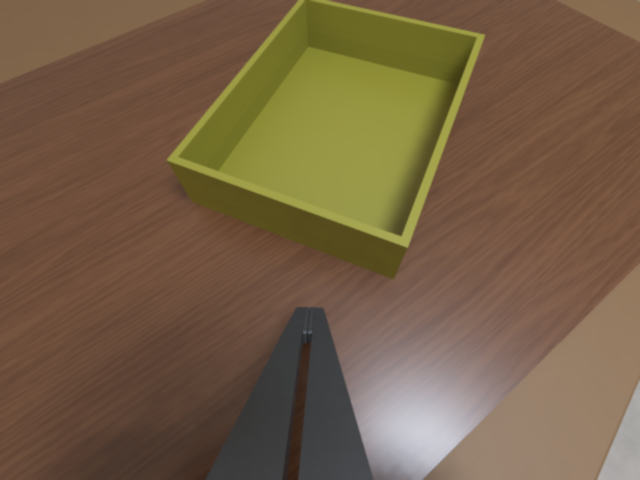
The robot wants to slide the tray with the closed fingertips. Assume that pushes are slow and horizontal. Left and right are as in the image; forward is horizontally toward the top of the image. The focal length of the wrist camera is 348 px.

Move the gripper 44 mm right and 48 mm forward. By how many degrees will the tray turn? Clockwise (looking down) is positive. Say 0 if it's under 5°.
-13
